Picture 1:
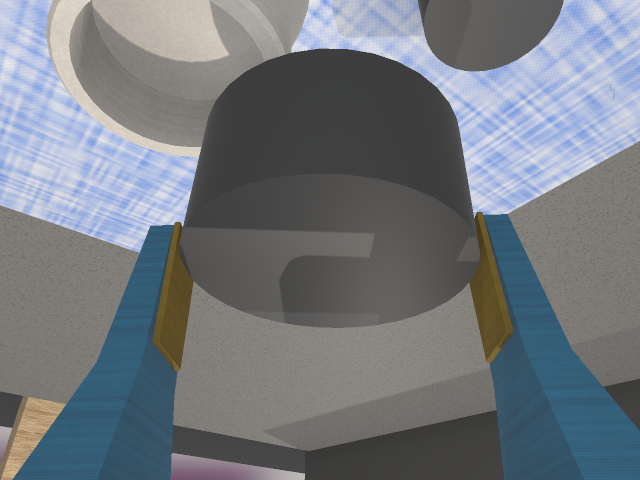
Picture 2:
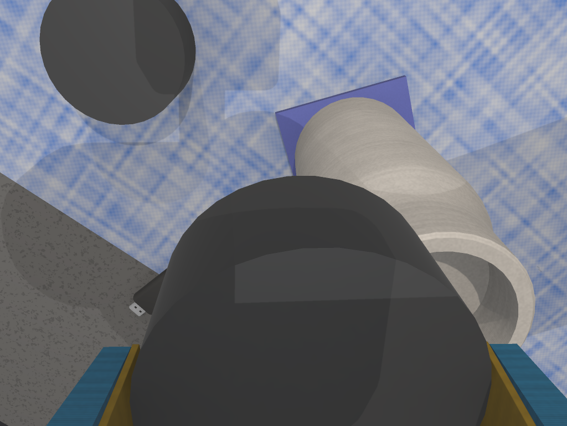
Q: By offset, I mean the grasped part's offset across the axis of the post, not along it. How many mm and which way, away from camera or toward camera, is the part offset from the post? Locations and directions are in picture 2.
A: 23.5 mm toward the camera.
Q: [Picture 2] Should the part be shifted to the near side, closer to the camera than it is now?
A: No
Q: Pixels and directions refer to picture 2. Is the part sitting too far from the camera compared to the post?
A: No
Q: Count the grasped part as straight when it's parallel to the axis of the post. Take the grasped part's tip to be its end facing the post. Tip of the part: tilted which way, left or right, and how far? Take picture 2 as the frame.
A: 2° to the left
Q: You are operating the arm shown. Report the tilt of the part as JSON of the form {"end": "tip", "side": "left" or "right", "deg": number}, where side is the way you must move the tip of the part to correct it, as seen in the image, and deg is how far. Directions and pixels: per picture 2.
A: {"end": "tip", "side": "right", "deg": 2}
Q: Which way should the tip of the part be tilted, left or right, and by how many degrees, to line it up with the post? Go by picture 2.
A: Right, 2 degrees
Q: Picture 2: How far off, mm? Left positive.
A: 27.3 mm
